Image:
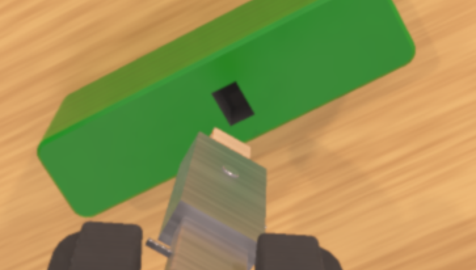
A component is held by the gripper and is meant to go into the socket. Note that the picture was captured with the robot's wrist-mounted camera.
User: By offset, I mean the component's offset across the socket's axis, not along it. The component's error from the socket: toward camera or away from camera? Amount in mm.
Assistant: Away from camera, 0.8 mm.
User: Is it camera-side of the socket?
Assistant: No.
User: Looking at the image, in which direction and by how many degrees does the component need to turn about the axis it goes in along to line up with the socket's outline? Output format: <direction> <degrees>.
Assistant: clockwise 33
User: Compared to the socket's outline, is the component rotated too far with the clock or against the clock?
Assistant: against
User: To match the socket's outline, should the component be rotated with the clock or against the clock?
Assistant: with
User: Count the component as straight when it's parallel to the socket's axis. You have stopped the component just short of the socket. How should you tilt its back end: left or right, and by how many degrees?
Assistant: Right, 3°
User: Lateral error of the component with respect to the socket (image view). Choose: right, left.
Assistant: Left
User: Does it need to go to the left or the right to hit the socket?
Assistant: right
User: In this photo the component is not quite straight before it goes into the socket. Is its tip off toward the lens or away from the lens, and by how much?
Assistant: Away from the lens, 6°
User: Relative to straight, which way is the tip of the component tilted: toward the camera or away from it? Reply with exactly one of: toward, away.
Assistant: away
